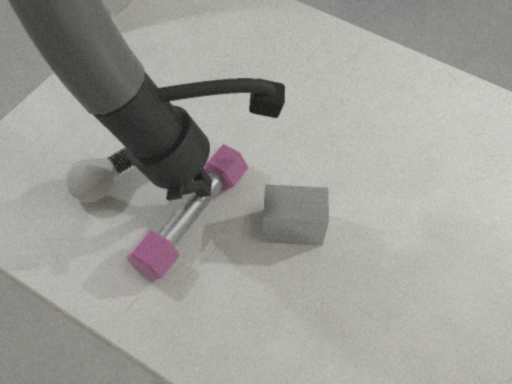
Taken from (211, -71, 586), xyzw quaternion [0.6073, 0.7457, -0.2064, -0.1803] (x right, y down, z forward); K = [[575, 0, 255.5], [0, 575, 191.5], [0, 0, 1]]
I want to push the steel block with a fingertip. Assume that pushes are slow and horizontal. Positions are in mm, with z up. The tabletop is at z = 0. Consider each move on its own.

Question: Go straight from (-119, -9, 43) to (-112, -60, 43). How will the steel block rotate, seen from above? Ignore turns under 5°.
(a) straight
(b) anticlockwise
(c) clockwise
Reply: a

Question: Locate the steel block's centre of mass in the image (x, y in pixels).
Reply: (294, 215)

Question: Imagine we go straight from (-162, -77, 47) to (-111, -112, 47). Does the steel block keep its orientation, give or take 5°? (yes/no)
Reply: no
